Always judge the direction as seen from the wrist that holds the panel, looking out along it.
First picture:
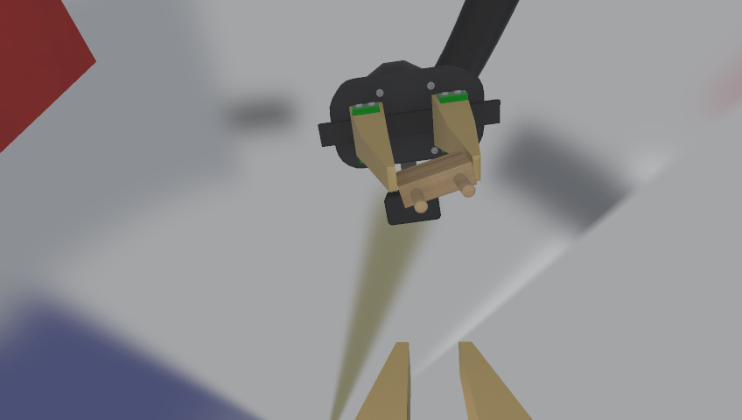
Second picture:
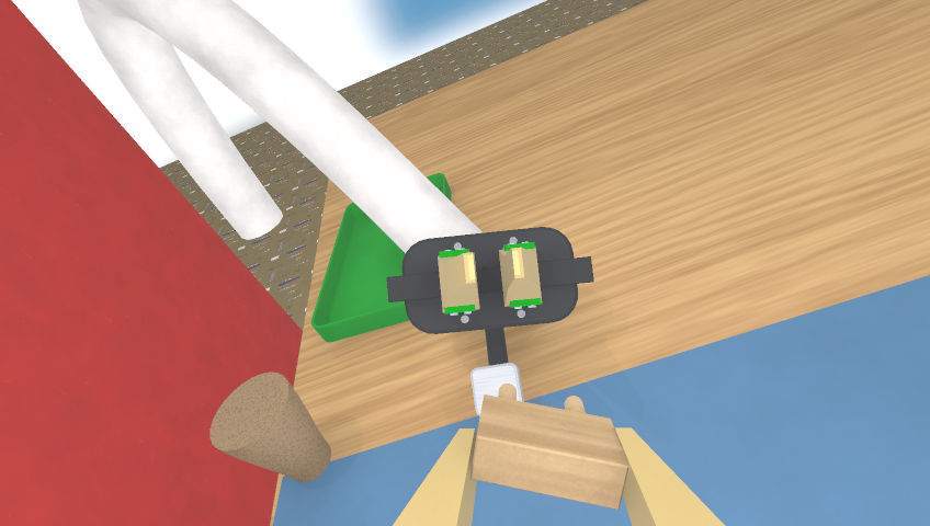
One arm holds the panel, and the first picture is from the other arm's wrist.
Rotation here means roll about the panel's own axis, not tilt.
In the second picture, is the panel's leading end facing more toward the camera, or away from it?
away
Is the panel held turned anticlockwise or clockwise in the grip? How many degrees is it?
12° clockwise
